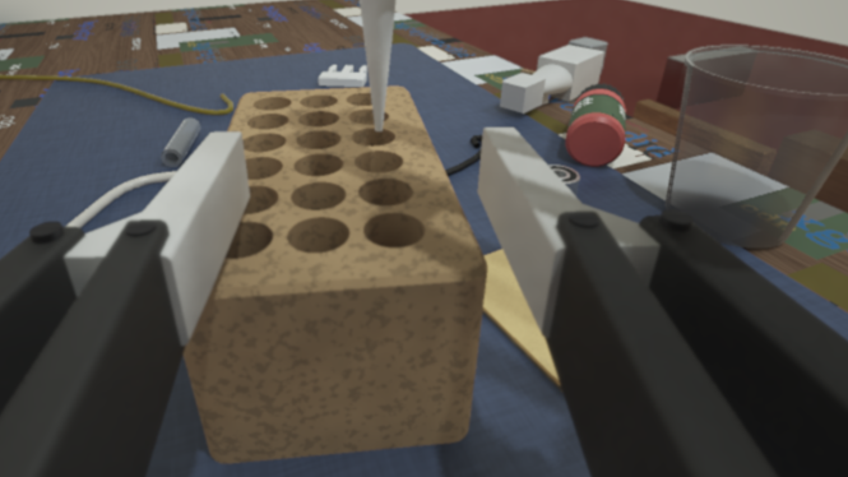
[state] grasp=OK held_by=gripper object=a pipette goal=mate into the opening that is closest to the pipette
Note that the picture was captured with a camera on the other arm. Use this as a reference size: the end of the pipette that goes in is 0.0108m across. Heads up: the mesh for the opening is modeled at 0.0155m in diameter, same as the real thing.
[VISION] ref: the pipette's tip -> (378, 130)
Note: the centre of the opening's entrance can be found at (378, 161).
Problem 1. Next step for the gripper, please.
It's lined up and straight, so guide it straight in.
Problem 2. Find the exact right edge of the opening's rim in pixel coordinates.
(403, 161)
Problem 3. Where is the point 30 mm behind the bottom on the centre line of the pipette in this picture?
(378, 29)
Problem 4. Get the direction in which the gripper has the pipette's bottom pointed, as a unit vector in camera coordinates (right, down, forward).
[0.01, 0.88, 0.48]
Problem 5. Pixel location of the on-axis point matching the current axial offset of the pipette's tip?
(378, 130)
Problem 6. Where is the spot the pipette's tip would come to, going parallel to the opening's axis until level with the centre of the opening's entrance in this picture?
(379, 161)
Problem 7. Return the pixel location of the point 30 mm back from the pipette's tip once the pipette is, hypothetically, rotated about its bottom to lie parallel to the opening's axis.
(377, 29)
